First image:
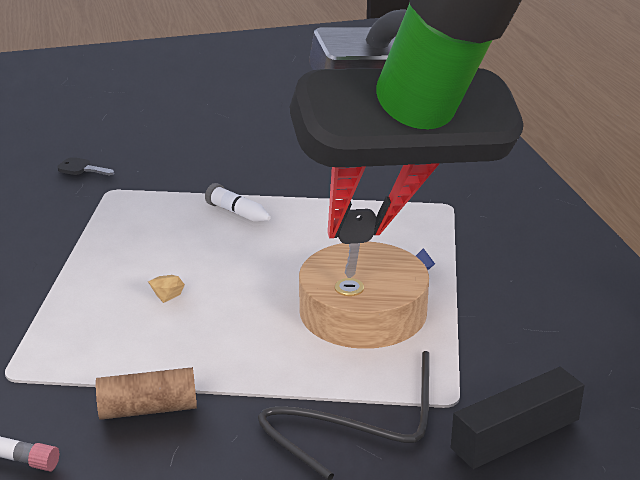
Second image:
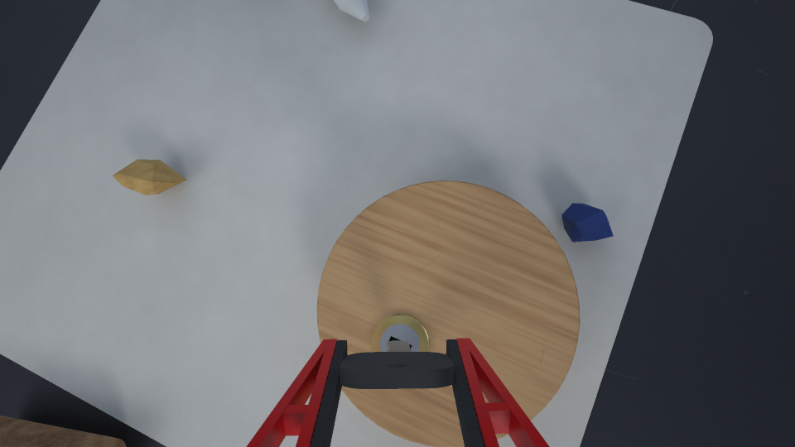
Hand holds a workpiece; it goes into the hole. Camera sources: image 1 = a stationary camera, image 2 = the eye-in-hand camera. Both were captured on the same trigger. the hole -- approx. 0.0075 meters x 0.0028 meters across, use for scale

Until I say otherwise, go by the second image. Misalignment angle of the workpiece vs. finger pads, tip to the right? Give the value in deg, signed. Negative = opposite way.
0
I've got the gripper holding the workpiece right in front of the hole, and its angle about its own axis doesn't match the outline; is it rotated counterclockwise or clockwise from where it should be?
It's rotated 23° counterclockwise from where it should be.
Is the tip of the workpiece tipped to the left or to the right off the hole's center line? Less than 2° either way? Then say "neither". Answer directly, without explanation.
Left
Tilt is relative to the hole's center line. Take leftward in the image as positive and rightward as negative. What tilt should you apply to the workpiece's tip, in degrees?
-7°
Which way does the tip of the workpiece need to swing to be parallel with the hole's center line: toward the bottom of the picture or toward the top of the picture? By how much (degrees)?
Down, 2°
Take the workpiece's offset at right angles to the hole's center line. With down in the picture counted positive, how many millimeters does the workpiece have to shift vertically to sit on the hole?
0.7 mm
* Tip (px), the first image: x=348, y=277
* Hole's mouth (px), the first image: x=349, y=285
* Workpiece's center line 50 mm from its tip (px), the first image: x=359, y=210
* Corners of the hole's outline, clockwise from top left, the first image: x=343, y=284, x=355, y=284, x=355, y=287, x=343, y=286
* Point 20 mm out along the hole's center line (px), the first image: x=349, y=260
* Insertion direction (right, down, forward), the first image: [0.00, 0.86, 0.52]
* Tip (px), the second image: x=396, y=344
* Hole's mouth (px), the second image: x=399, y=344
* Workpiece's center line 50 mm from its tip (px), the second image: x=397, y=379
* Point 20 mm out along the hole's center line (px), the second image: x=392, y=351
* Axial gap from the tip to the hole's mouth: 6.5 mm
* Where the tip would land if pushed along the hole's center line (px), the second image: x=399, y=342
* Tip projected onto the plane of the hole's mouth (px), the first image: x=348, y=285
